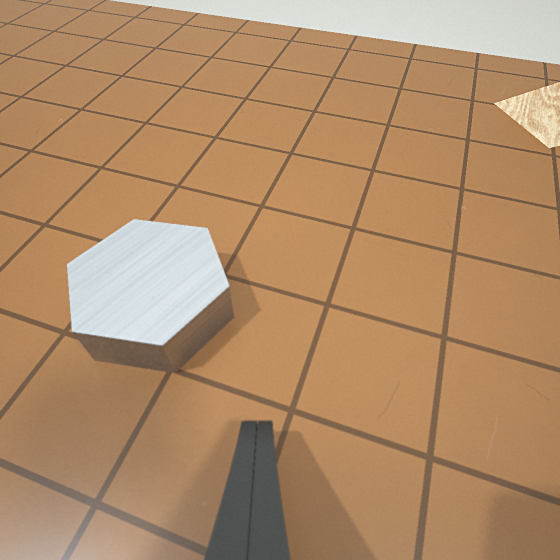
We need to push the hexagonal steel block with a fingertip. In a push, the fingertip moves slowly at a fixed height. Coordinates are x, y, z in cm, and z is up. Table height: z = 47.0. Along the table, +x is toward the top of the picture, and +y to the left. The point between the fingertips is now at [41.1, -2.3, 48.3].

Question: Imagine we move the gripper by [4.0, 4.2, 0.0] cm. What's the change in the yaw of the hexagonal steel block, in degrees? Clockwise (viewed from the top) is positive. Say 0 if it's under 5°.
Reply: 22

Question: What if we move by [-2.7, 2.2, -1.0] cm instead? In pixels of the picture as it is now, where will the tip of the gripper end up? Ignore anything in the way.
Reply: [170, 544]

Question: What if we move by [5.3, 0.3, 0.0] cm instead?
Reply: [253, 280]
